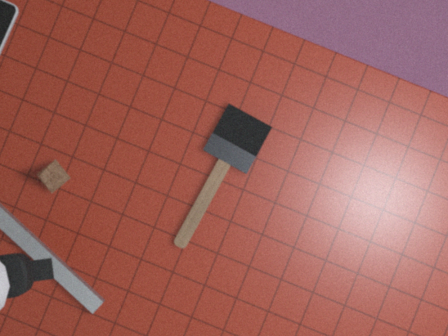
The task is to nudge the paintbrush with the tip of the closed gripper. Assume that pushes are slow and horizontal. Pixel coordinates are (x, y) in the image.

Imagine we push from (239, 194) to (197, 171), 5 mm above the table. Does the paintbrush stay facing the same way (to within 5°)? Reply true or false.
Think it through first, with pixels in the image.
In the image, it goes mostly left.
The center of mass is at (224, 162).
The push's line passes below the center of mass.
Pushing left, below the center of mass, turns it clockwise.
Answer: false
